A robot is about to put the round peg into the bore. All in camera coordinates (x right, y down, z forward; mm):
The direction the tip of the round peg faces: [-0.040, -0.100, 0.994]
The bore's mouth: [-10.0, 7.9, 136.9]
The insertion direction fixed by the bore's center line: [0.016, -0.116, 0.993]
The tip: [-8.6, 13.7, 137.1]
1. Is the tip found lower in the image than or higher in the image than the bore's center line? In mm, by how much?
Lower, 6 mm

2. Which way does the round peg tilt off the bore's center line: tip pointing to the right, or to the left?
Left

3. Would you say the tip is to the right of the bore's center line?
Yes

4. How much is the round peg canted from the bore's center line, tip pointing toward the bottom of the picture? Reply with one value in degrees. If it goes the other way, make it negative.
0.9
